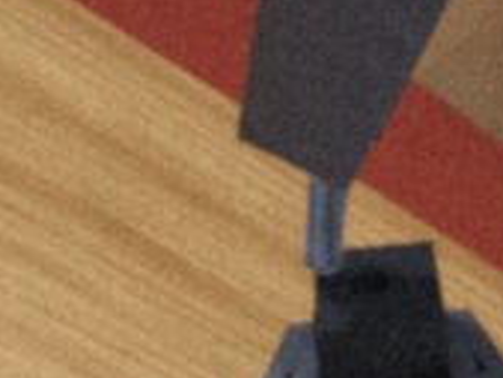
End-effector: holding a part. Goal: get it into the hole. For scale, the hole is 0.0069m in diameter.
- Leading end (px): x=322, y=264
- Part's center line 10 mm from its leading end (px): x=326, y=205
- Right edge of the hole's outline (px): x=391, y=276
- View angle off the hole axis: 60 degrees
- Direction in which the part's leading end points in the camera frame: [-0.09, 0.76, 0.65]
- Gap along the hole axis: 1.6 mm
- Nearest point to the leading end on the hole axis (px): x=368, y=269
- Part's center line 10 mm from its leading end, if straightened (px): x=314, y=204
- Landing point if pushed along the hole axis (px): x=323, y=273

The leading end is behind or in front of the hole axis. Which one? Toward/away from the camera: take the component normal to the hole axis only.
Behind

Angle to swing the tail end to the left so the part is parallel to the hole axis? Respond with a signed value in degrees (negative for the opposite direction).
10
